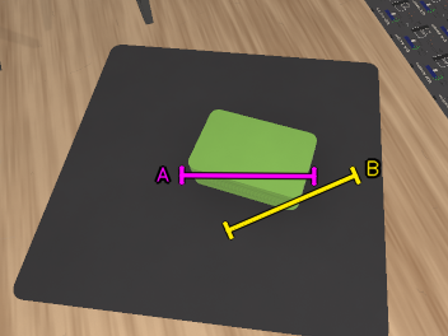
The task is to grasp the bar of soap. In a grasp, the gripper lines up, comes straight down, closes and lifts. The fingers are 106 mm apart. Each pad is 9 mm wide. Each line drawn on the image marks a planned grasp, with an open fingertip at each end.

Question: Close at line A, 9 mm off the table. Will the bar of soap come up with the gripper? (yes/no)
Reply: yes
